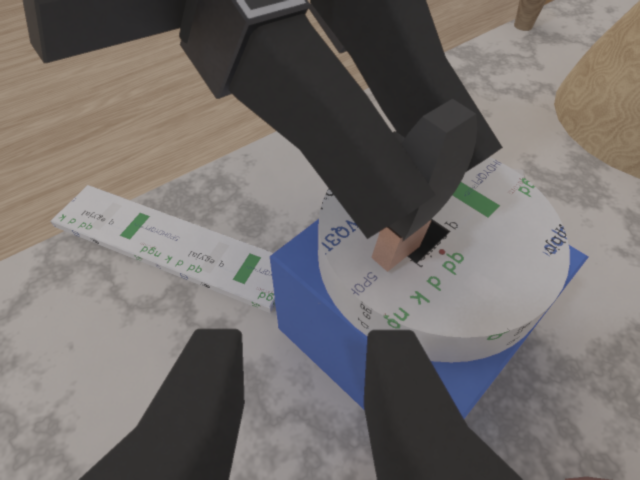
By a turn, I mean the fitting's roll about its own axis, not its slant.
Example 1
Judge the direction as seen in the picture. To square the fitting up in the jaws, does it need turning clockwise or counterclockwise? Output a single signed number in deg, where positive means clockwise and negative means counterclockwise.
0
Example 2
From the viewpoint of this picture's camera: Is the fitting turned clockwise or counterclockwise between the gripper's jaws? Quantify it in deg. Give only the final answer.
0 degrees
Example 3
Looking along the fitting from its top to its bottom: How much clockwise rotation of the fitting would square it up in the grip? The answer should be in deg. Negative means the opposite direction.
0
